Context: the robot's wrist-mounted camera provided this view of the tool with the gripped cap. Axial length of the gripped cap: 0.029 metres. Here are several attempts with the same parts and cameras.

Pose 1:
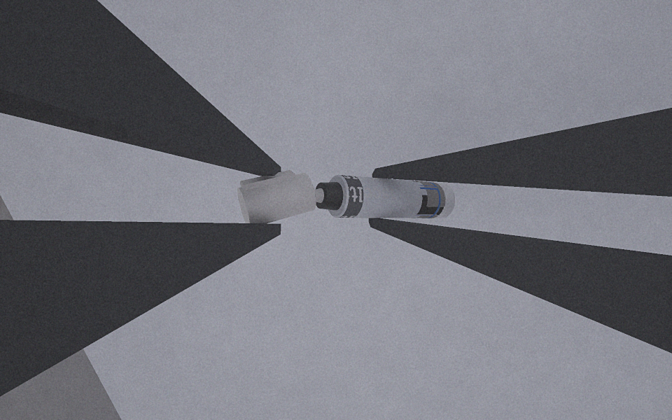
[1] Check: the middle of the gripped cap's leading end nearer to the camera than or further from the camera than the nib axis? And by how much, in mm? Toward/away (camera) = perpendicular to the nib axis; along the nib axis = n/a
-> 5.4 mm nearer
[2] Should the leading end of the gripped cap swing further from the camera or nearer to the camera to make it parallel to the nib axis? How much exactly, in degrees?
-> 7 deg further
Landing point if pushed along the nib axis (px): [315, 191]
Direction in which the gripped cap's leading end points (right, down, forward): [0.89, -0.26, 0.38]
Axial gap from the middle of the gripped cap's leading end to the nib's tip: 3.5 mm

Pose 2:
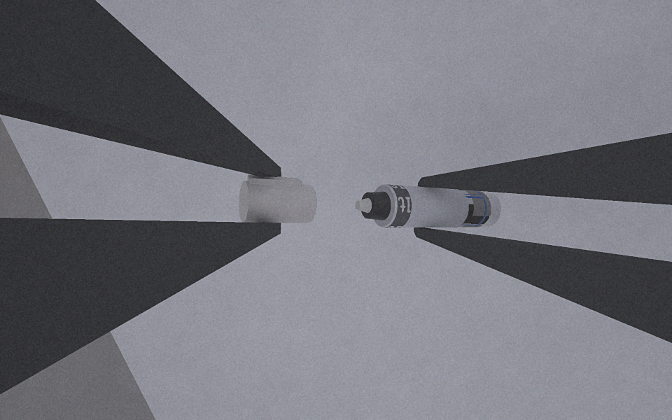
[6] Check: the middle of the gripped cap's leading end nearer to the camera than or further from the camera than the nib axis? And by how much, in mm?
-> 6.9 mm further
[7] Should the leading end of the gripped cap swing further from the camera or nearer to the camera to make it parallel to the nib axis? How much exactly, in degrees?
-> 0 deg
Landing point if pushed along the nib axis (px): [349, 205]
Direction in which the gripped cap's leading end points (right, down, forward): [0.89, 0.03, 0.46]
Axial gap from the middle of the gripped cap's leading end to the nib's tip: 21.3 mm

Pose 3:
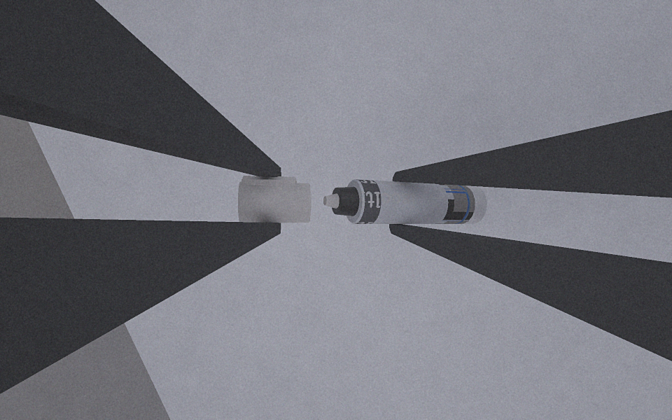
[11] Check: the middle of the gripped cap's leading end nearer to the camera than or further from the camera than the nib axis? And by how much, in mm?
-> 2.4 mm nearer
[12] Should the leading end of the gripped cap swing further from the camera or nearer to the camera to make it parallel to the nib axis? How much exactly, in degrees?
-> 13 deg further
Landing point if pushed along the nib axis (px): [326, 203]
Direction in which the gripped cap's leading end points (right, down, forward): [0.99, 0.01, 0.17]
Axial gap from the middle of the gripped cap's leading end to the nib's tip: 8.2 mm
